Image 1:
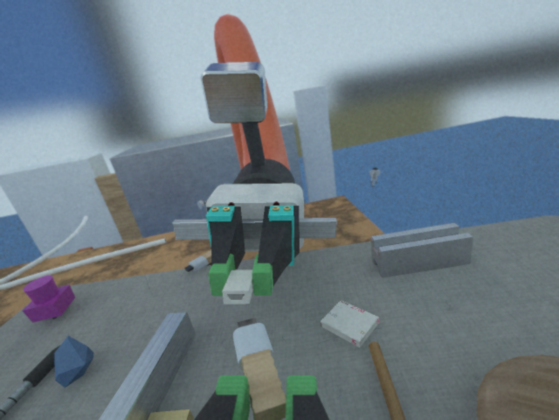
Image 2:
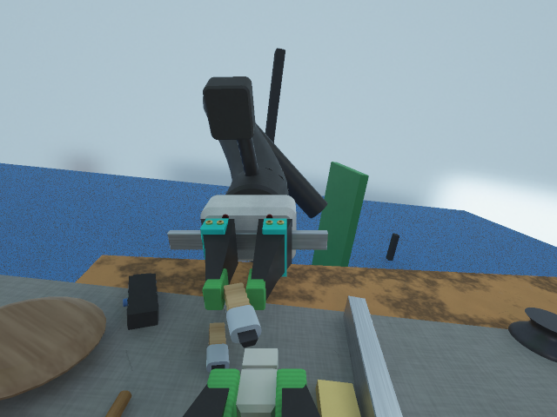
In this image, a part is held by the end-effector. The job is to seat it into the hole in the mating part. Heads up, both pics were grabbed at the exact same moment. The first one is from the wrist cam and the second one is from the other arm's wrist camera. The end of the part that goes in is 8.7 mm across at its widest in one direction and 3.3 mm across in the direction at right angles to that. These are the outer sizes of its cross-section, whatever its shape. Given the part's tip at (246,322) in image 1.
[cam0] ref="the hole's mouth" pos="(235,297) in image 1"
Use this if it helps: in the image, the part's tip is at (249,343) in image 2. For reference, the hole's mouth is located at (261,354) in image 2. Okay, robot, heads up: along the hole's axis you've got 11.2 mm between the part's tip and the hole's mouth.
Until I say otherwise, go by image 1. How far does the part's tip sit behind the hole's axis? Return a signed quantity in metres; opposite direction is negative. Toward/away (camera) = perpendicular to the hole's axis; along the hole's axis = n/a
0.0042
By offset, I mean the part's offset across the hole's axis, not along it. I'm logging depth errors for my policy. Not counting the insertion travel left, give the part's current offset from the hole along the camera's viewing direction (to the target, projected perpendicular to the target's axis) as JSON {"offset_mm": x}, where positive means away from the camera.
{"offset_mm": 4.2}
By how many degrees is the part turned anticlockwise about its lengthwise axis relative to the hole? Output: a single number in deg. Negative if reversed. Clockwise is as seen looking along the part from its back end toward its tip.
1
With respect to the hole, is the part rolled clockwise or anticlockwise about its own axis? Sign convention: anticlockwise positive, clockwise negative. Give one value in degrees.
1
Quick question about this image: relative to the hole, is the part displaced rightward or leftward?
It's displaced rightward.
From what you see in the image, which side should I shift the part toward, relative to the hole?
The left
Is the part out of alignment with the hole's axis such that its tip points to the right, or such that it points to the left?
Left
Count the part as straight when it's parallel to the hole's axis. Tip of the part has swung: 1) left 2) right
1
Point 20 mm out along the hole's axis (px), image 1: (227,322)
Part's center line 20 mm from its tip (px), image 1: (255,355)
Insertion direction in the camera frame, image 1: [0.02, -0.29, 0.96]
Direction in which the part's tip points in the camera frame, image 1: [-0.31, -0.36, 0.88]
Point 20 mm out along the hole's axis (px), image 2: (265,318)
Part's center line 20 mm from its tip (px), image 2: (241,316)
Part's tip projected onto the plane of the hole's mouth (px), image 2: (246,365)
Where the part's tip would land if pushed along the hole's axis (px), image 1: (249,308)
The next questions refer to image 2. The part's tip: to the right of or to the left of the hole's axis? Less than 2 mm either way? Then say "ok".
Left
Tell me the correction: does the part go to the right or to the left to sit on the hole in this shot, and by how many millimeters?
To the right, 5.9 millimeters
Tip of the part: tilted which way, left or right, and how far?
18° to the right
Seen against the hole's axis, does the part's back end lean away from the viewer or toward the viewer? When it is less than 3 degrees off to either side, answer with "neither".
Away
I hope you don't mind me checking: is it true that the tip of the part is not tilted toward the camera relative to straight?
No
